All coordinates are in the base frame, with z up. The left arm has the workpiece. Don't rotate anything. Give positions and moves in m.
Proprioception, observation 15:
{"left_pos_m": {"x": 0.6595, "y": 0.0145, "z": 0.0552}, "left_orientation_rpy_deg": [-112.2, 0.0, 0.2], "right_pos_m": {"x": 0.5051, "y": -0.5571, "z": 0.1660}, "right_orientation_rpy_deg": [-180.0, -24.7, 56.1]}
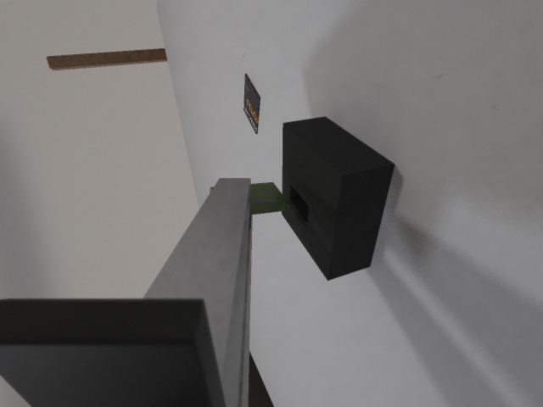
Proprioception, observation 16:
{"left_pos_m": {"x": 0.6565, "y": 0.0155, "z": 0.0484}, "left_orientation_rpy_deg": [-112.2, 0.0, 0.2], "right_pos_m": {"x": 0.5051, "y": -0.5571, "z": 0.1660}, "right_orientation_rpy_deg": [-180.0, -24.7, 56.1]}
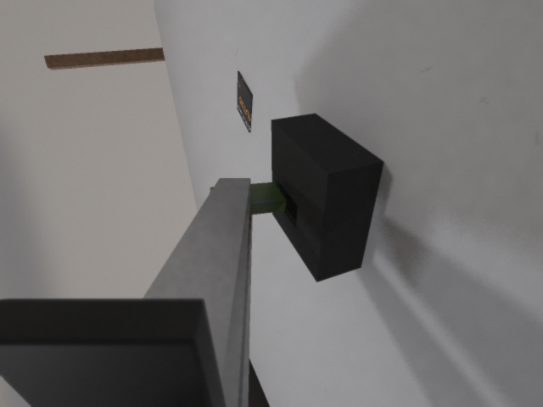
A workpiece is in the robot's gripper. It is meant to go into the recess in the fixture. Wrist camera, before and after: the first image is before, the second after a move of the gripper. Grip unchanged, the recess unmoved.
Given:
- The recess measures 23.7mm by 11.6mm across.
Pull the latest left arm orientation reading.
[-112.2, 0.0, 0.2]
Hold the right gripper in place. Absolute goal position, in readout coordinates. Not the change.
{"x": 0.5051, "y": -0.5571, "z": 0.1660}
